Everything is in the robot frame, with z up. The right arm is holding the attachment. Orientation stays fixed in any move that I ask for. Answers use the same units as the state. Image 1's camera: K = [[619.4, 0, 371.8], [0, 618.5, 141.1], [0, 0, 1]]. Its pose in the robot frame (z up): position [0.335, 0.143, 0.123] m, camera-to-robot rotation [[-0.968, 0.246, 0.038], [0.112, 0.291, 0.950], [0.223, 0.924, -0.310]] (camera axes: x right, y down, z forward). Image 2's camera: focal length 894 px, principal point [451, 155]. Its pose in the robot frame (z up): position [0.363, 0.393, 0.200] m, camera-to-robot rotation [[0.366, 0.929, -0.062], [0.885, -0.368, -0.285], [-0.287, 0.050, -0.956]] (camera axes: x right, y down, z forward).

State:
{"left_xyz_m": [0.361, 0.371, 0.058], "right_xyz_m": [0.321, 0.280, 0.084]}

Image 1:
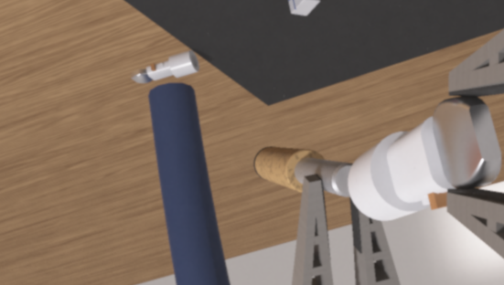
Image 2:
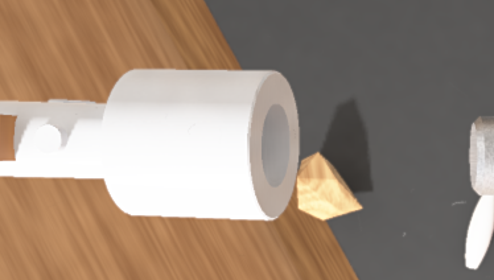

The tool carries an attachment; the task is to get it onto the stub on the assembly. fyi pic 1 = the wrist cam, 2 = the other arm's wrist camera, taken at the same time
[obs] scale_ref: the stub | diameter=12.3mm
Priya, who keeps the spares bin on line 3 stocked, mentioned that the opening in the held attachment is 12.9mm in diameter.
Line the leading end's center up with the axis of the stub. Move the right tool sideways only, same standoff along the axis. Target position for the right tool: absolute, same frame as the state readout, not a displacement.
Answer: [0.323, 0.280, 0.084]
